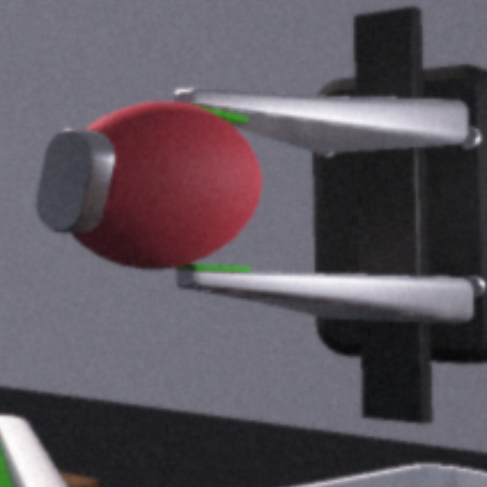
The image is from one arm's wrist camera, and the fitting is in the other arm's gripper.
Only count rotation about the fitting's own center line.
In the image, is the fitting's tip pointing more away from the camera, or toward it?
toward
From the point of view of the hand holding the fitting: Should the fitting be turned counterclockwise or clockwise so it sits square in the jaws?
clockwise
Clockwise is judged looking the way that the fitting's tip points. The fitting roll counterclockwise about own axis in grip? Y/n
yes
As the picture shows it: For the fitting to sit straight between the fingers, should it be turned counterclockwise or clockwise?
counterclockwise
